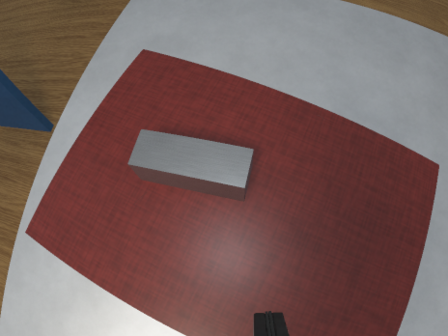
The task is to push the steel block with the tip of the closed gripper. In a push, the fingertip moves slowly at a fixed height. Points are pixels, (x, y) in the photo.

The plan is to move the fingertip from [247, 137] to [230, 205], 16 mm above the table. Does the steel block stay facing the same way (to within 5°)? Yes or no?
No

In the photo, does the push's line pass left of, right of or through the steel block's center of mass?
Right of it
